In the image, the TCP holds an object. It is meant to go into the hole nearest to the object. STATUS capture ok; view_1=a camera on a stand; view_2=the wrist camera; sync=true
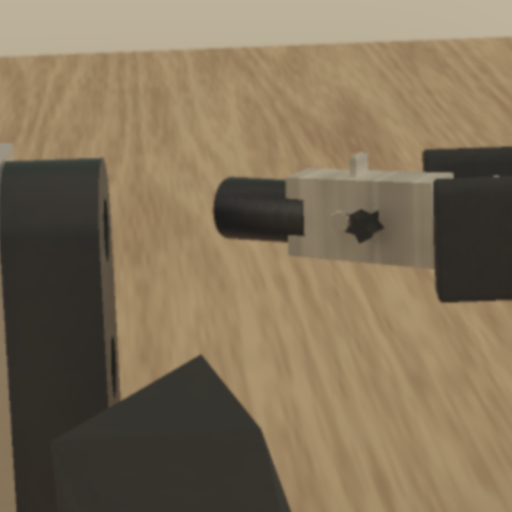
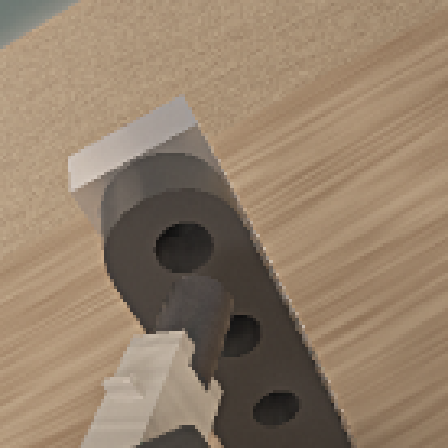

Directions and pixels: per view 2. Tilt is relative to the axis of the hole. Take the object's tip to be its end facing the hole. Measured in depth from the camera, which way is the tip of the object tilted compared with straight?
Toward the camera
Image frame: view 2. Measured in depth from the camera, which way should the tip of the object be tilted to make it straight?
Away from the camera
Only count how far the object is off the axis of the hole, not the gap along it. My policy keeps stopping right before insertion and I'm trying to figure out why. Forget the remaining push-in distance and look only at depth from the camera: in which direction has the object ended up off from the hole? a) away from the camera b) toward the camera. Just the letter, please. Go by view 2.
b
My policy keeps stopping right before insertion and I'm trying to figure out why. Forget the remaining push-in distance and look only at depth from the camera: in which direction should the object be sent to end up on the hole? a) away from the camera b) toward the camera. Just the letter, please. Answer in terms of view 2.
a
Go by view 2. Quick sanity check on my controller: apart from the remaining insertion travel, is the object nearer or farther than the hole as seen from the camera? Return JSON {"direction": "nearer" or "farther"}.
{"direction": "nearer"}
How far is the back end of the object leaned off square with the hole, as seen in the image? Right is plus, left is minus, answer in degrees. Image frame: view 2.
-26°
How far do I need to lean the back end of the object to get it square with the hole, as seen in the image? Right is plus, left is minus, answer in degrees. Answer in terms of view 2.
26°
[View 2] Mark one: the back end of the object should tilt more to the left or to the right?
right
